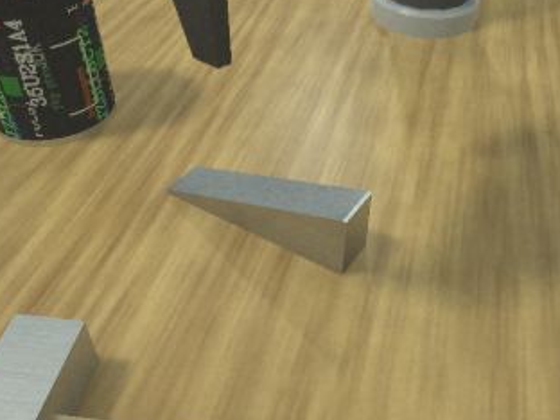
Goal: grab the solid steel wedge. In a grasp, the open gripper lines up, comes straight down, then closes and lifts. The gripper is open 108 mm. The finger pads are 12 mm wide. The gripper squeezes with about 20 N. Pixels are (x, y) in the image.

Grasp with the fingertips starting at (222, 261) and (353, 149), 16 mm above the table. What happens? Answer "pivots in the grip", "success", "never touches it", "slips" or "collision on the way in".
success
